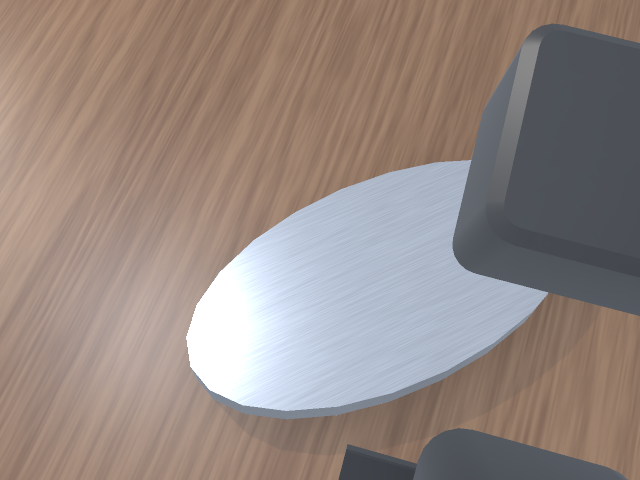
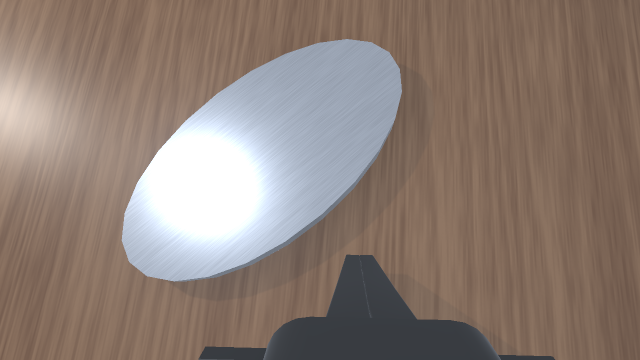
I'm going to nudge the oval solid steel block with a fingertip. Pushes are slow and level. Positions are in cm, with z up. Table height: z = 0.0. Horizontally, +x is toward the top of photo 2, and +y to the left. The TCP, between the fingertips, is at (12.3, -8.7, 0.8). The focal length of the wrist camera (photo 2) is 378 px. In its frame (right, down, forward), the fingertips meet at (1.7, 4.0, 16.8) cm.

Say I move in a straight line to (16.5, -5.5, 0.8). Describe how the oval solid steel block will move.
It slides along with almost no turn.

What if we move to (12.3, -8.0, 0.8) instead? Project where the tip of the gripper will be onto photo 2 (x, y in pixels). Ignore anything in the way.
(344, 268)

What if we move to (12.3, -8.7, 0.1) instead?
(359, 269)
